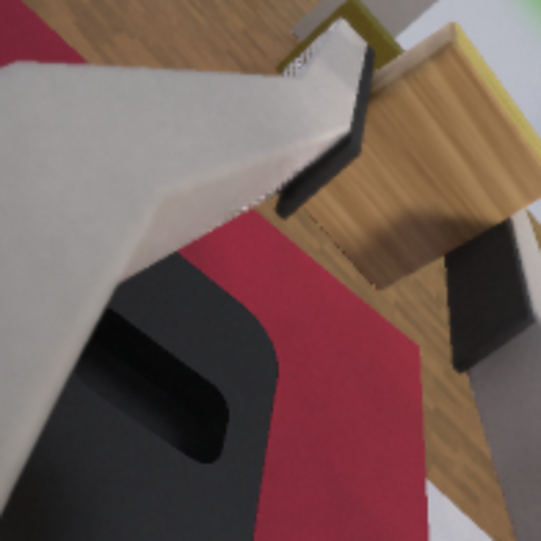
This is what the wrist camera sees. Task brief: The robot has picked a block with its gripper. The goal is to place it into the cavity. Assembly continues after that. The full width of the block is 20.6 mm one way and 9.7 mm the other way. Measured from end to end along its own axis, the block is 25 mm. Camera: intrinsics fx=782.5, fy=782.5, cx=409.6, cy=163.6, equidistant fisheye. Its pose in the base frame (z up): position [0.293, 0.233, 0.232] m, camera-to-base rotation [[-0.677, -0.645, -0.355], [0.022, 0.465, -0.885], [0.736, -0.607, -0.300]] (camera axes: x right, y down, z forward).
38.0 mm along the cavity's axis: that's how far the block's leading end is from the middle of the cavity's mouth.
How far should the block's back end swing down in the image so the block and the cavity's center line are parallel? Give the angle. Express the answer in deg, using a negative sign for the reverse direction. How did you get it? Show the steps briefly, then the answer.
Leading end at (331, 215)
20 mm back along its center line: (471, 125)
If it were straight, that would be at (459, 108)
The difference has a component of 21.1 px down in the image
At about 9.08 px/mm, that's 21.1 / 9.08 = 2.3 mm
Its back end leans asin(2.3 / 20) = 7° that way, so its leading end points up in the image
Answer: -7

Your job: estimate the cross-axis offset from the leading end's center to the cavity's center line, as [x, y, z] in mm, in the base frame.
[-2.0, 1.4, 0.0]

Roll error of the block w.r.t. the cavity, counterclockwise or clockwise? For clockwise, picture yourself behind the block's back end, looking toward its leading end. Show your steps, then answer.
Across its leading end, its midline runs from (277, 153) to (381, 272)
Matched to the cavity, that would run from (276, 155) to (381, 269)
So it's rolled about 3° clockwise
Answer: Clockwise

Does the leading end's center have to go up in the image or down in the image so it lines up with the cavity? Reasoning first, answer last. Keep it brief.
Leading end at (331, 215), cavity at (153, 385)
Gap along the axis ≈ 38.0 mm
Pushed straight in, it lands at (145, 370)
Its miss has a component of 16.8 px up in the image
Scale that way ≈ 7.12 px/mm
Offset = 16.8 / 7.12 = 2.4 mm
Answer: Down

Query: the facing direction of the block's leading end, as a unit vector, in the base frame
[0.11, -0.03, -0.99]

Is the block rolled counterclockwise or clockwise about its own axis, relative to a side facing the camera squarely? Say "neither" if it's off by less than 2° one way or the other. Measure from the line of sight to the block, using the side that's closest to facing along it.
Counterclockwise

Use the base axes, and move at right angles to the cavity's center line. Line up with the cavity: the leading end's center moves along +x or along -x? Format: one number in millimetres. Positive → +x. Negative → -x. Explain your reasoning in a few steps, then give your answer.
Move down in the image ≈ 2.4 mm, along [-0.93, 0.37, 0.00]
Move farther from the camera ≈ -0.6 mm, along [-0.37, -0.93, 0.00]
x: 2.4 × -0.93 + -0.6 × -0.37 = -2.0 mm
Answer: -2.0

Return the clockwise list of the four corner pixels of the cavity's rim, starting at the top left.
(95, 295), (233, 398), (217, 475), (60, 367)

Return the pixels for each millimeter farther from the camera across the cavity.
4.7

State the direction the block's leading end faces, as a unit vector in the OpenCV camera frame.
[-0.81, 0.52, 0.29]

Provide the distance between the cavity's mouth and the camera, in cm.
11.3 cm

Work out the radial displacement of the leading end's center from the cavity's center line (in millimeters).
2.4 mm
